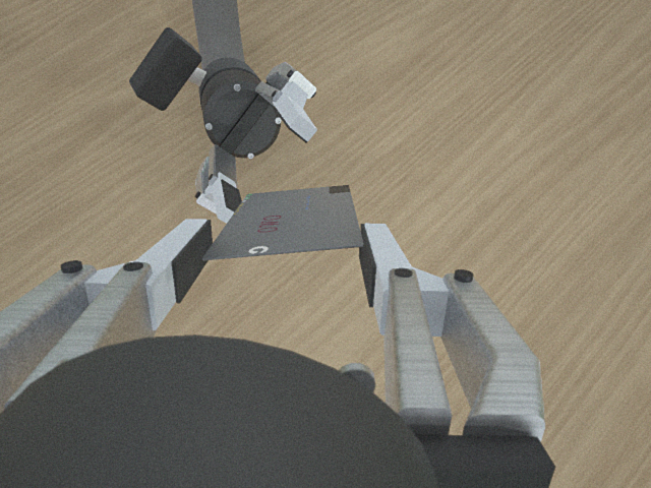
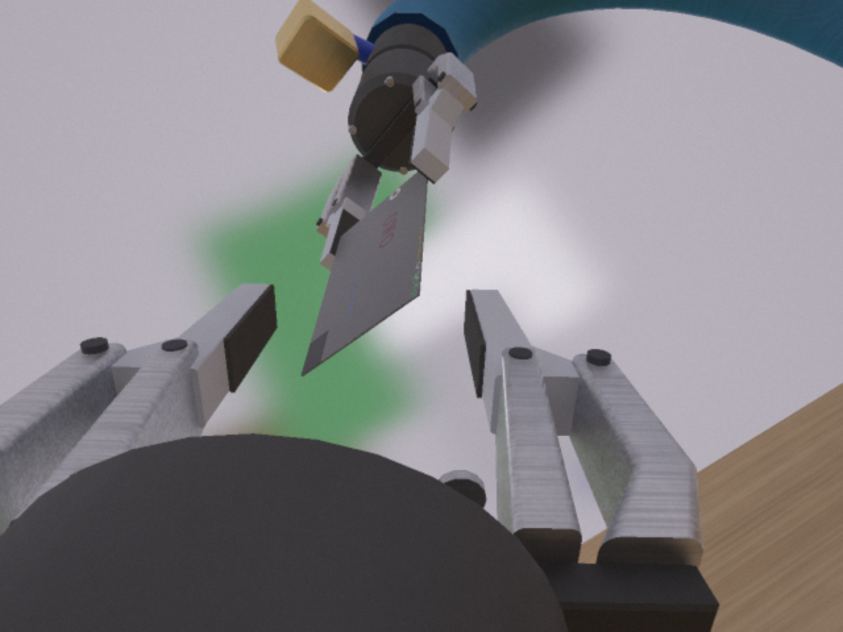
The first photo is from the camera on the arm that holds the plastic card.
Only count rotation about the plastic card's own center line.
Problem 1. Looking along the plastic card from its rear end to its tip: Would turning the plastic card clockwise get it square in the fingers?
yes
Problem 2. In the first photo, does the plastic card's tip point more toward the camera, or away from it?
away
